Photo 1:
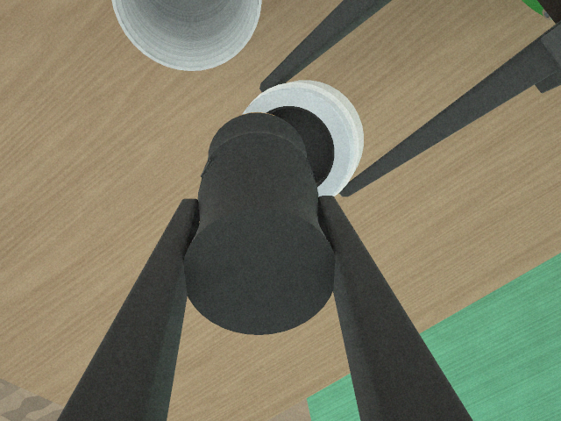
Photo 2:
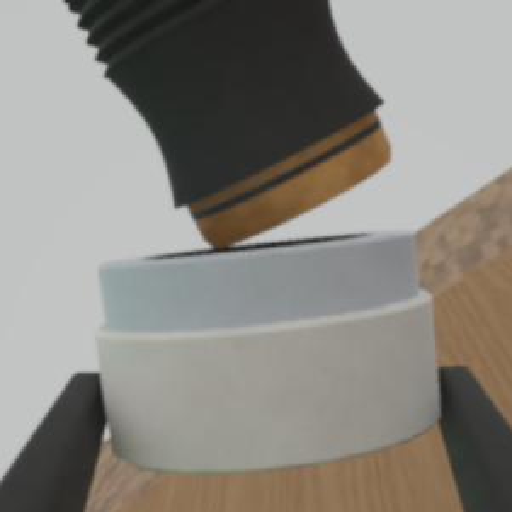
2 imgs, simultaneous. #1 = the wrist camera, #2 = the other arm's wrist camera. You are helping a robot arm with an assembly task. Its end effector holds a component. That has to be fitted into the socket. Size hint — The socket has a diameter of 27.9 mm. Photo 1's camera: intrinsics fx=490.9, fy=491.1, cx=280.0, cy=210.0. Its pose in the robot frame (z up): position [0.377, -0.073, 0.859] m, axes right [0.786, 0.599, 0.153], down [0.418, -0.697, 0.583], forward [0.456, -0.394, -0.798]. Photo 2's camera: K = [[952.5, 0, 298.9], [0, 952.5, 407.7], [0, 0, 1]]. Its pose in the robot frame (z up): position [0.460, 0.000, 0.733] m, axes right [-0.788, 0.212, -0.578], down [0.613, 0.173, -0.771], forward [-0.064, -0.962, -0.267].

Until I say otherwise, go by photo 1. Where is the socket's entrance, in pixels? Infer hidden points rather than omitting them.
(289, 151)
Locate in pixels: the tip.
(257, 152)
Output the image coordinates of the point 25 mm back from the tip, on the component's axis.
(258, 186)
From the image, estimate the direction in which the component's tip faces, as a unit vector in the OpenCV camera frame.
[-0.05, -0.48, 0.88]
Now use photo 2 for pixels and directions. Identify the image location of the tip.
(300, 202)
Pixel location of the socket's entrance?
(256, 246)
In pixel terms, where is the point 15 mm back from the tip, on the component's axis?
(250, 96)
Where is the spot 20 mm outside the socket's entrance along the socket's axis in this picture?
(237, 82)
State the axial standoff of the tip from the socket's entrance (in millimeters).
4.9
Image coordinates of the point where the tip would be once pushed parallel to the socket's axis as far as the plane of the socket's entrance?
(304, 239)
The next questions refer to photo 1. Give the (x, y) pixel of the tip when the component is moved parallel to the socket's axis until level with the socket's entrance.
(261, 149)
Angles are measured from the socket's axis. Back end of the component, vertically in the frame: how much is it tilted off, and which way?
11°, down
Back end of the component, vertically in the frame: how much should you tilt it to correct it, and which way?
11°, up
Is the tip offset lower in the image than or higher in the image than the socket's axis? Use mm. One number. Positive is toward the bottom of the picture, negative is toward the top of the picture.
-0.2
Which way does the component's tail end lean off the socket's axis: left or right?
Right
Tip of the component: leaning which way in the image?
Left
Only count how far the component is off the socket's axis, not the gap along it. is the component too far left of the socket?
yes
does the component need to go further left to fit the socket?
no
